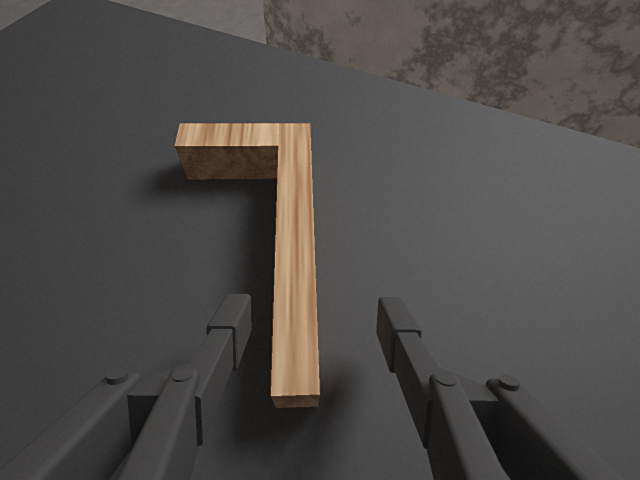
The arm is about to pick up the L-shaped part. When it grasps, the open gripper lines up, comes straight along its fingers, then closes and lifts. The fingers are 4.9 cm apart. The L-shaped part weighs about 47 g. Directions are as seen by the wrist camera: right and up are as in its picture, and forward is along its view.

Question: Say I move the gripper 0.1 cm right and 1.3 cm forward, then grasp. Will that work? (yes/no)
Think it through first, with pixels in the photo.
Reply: Open fingertips: (259, 307) and (374, 309)
Their height above the table: 1.2 cm
Way in: clear.
The fingers overlap it by 2.5 cm from their tips.
Width at the pads: 1.9 cm
Once gripped, the pads press on it head-on.
Weight: about 47 g
Center of mass: (276, 215)
The pads can hold that.
Answer: yes

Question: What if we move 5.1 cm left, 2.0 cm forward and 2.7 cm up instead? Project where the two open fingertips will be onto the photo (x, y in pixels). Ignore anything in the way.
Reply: (145, 244) and (256, 247)

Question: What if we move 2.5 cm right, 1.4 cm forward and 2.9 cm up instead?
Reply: (317, 238) and (431, 241)

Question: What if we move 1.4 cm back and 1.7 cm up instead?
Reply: (244, 273) and (383, 276)
